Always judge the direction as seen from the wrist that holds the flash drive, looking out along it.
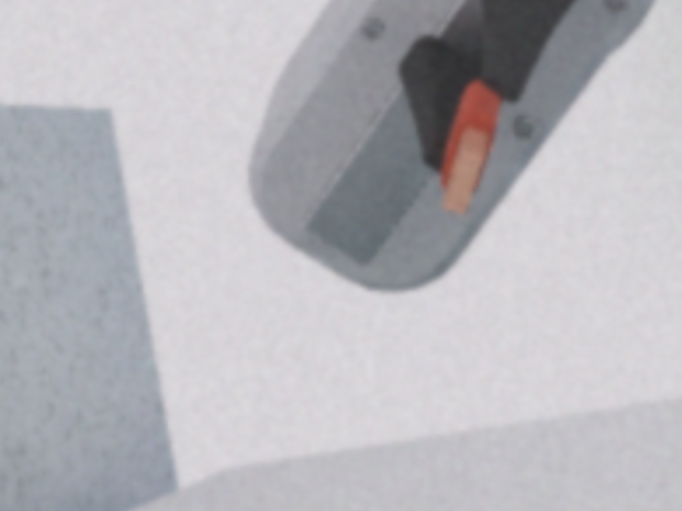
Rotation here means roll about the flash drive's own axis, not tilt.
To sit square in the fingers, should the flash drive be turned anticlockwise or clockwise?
Anticlockwise
